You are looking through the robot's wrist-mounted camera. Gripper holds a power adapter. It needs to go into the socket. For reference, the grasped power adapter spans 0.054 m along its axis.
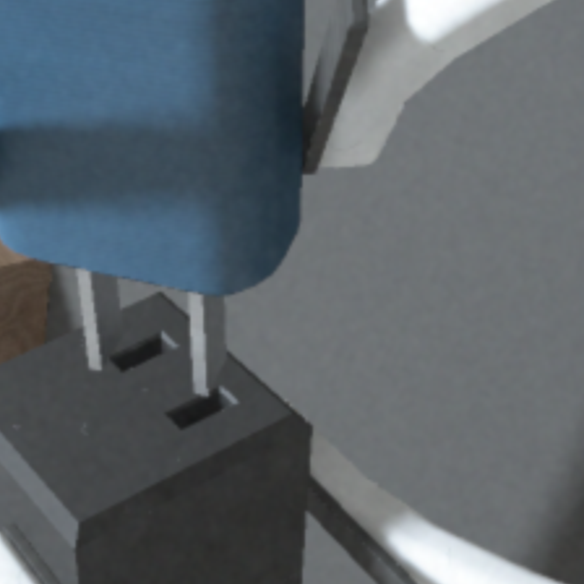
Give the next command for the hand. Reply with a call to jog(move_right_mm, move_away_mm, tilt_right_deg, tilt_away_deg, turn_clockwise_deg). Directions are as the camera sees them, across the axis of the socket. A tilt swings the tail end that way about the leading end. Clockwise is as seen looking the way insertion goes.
jog(1.5, 9.0, 2, 1, 34)

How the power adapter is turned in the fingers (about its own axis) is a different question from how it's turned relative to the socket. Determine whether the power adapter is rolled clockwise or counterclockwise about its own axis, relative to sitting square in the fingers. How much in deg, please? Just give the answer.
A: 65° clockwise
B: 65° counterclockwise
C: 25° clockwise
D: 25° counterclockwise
C

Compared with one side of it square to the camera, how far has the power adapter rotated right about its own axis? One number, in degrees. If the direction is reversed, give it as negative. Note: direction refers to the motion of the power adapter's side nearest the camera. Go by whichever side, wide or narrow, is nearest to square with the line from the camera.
-25
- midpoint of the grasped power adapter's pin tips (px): [158, 365]
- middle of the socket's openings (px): [171, 379]
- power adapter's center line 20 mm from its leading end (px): [146, 224]
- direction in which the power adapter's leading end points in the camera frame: [0.10, 0.69, 0.71]

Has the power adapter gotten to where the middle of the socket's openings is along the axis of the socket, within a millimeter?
no
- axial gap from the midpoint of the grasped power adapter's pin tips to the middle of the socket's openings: 10.3 mm
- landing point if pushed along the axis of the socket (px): [160, 430]
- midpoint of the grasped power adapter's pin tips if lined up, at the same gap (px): [169, 314]
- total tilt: 2°
